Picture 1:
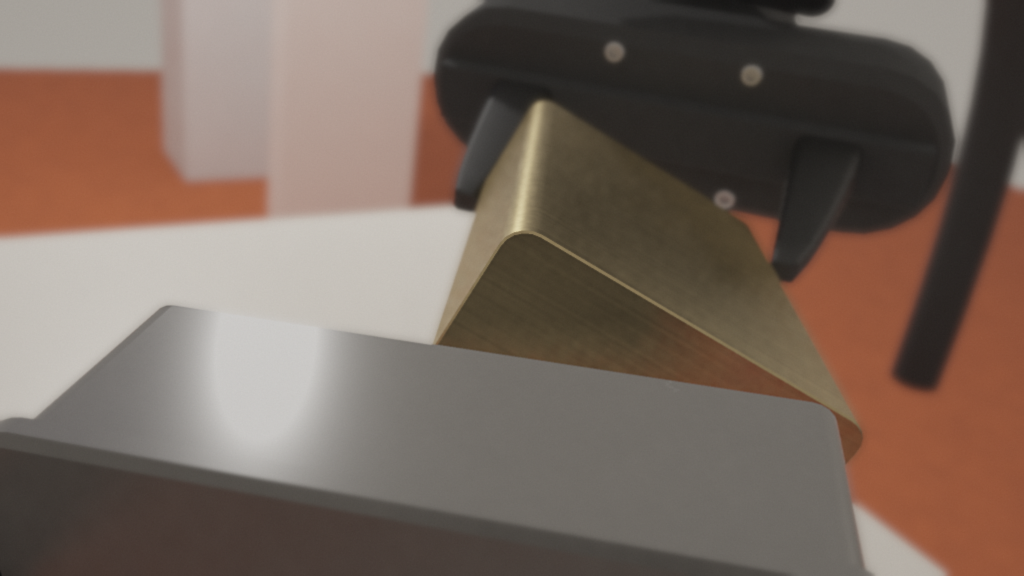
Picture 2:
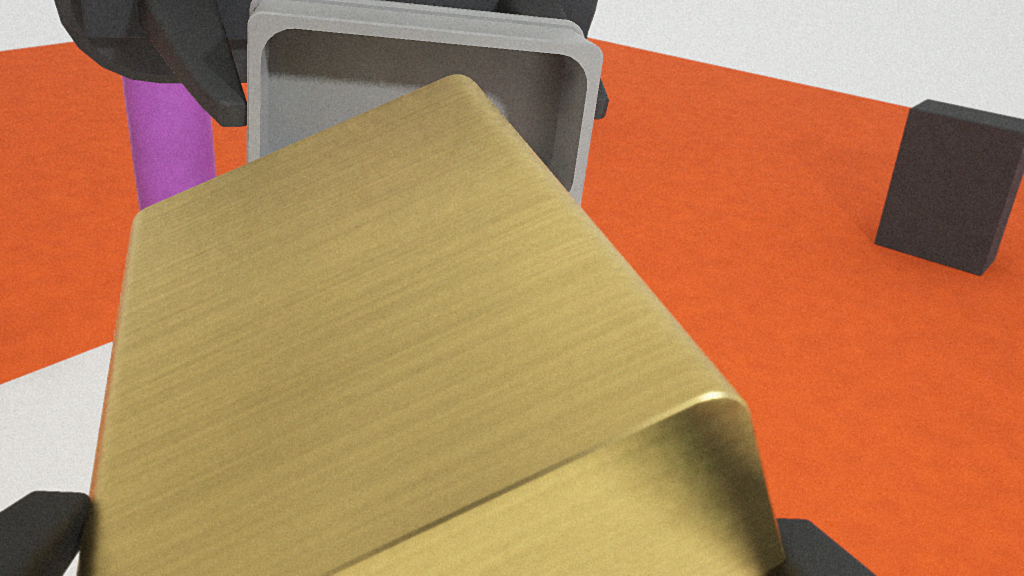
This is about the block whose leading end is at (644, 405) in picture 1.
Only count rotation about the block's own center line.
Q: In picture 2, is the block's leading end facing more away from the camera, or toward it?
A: away

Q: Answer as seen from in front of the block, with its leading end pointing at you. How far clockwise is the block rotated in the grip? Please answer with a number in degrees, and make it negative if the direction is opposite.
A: 24
